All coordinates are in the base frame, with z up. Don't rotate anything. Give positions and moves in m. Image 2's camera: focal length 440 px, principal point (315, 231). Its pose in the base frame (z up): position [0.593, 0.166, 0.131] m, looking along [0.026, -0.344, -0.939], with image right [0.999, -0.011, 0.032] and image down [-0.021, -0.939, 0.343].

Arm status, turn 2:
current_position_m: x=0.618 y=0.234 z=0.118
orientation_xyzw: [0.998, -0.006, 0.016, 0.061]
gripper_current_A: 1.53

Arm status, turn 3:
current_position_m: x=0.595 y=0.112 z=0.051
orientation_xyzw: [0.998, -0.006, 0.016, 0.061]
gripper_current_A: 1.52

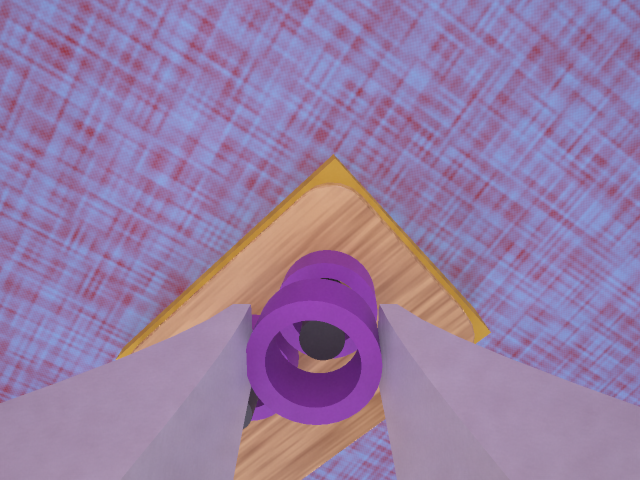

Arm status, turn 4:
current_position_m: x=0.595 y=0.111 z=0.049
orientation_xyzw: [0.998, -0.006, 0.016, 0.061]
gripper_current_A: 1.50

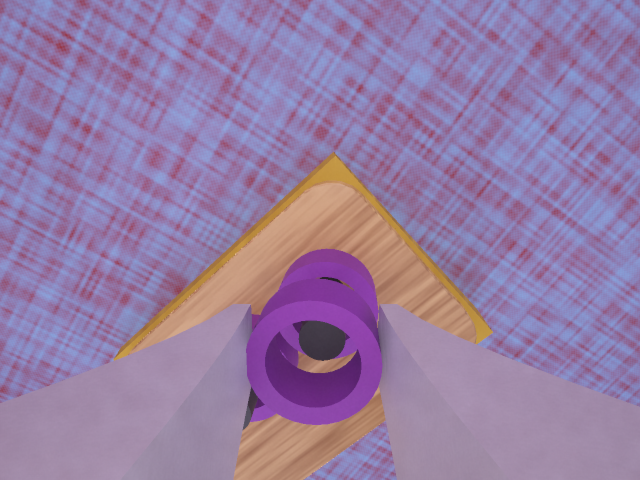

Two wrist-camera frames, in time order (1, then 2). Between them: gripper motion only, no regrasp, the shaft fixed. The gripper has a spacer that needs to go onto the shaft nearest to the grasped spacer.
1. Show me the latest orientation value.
[0.998, -0.006, 0.016, 0.061]

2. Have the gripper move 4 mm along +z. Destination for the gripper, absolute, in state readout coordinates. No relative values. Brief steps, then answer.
Now at x=0.595 y=0.111 z=0.049
Move by x=0.000 y=0.000 z=0.004
x: 0.595 + 0.000 = 0.595
y: 0.111 + 0.000 = 0.111
z: 0.049 + 0.004 = 0.053
Final answer: x=0.595 y=0.111 z=0.053
